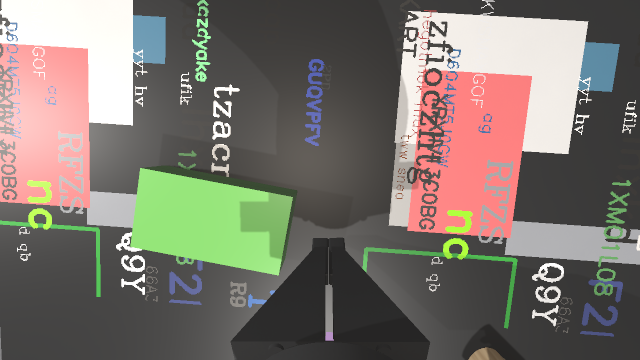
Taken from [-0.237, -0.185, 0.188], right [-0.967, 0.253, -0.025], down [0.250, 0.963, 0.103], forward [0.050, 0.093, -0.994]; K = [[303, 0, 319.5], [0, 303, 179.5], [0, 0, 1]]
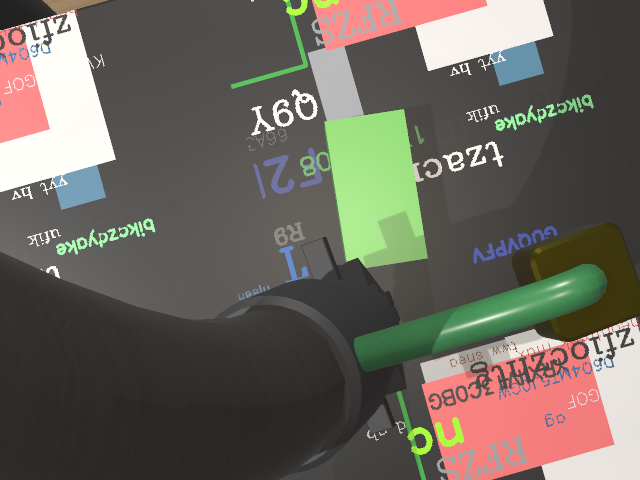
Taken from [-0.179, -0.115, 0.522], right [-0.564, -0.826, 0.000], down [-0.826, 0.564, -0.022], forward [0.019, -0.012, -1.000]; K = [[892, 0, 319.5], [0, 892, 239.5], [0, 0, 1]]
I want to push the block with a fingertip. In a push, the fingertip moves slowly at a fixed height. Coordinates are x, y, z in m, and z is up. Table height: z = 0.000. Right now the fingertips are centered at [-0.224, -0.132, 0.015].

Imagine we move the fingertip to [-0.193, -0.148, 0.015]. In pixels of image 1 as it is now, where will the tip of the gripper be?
[270, 228]

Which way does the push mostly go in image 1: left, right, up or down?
left

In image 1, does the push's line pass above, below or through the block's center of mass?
Through it

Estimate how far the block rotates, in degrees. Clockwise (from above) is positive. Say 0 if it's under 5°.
0
